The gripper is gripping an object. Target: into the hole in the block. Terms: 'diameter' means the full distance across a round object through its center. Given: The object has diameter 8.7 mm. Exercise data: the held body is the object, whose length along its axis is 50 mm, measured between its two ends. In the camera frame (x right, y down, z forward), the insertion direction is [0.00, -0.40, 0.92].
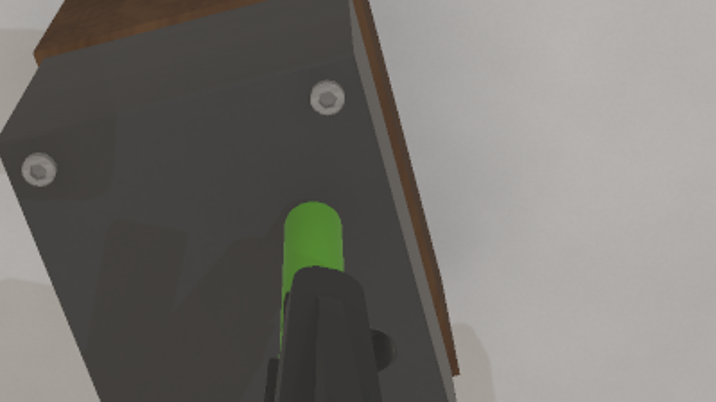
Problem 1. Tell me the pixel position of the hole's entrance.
(367, 353)

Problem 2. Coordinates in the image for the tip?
(313, 227)

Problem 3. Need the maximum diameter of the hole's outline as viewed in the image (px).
54

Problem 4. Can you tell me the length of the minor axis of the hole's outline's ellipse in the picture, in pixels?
45

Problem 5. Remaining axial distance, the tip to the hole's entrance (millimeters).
4 mm

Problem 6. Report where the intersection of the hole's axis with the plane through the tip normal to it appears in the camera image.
(368, 368)

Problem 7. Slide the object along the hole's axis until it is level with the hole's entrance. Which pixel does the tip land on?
(313, 213)

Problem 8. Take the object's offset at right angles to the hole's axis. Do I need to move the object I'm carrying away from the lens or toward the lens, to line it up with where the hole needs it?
I need to move it away from the lens.

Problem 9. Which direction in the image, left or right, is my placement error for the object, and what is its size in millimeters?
Left, 8 mm
